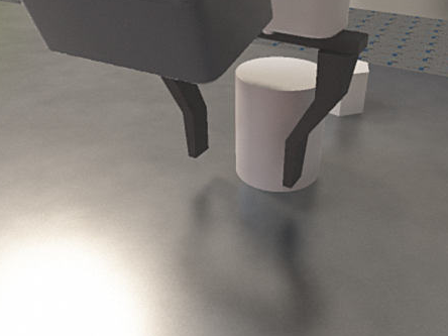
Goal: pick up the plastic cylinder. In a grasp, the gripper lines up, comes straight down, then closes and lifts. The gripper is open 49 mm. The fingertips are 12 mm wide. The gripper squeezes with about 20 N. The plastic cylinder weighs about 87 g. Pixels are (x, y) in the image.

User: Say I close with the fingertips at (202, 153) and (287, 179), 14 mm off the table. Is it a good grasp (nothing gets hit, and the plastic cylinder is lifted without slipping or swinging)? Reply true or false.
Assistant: false
